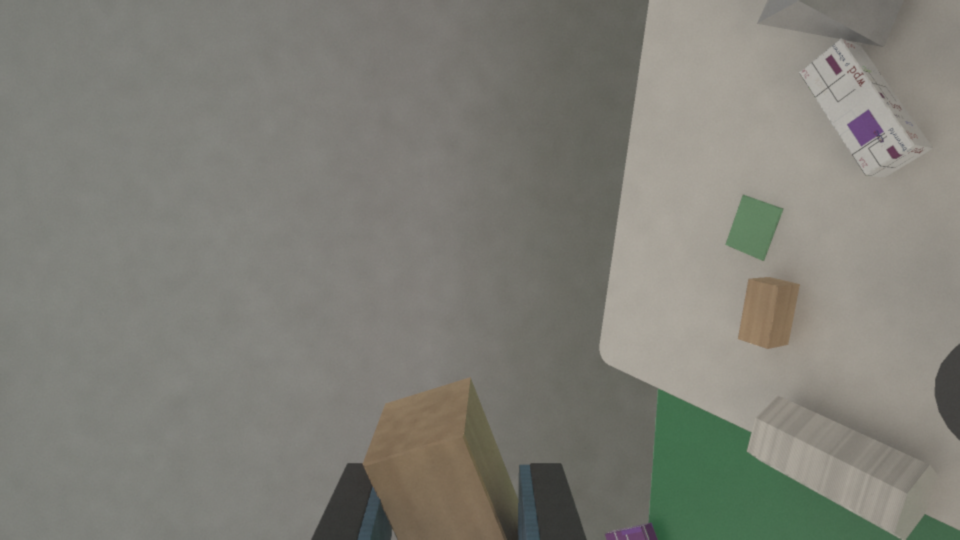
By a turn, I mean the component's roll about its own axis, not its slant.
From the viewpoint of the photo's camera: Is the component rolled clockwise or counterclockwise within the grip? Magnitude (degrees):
counterclockwise, 20 degrees
